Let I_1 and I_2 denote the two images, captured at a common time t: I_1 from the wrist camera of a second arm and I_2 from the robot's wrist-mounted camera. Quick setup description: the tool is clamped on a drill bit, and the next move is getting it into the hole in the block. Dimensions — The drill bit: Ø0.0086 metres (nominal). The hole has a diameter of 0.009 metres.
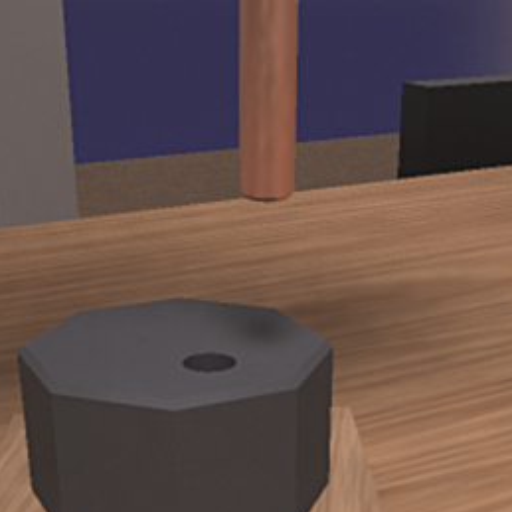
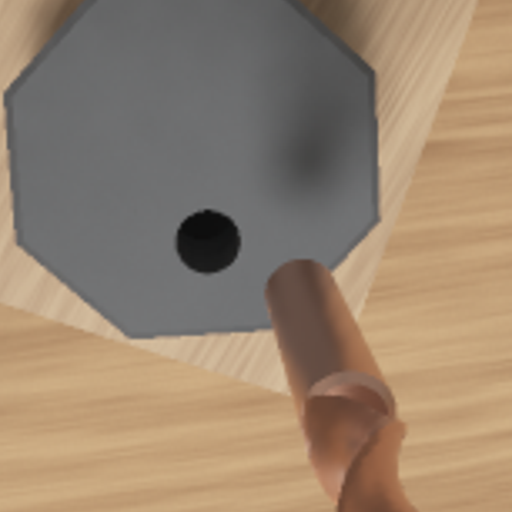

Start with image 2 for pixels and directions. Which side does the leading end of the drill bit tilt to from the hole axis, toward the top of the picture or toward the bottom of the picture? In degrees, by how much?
1° up

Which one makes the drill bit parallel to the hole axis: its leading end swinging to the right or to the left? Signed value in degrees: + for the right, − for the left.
0

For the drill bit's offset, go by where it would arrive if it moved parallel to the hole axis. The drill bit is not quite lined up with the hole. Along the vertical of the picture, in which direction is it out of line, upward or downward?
Downward

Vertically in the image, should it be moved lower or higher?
Higher

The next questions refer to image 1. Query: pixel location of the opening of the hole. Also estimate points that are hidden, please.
(209, 362)

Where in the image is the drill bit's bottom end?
(267, 196)

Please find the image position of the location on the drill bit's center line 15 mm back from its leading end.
(267, 97)

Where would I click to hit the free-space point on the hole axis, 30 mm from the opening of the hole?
(205, 178)

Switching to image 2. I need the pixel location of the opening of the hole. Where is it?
(208, 242)

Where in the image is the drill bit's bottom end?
(300, 292)

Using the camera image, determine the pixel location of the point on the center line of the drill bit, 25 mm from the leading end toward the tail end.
(326, 358)

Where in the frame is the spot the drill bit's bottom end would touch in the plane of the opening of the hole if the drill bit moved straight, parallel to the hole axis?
(280, 246)

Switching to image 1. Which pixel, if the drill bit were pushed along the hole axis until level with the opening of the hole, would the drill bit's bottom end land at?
(266, 355)

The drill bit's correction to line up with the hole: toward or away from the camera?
Toward

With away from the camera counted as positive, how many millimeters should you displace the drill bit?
-3.0 mm
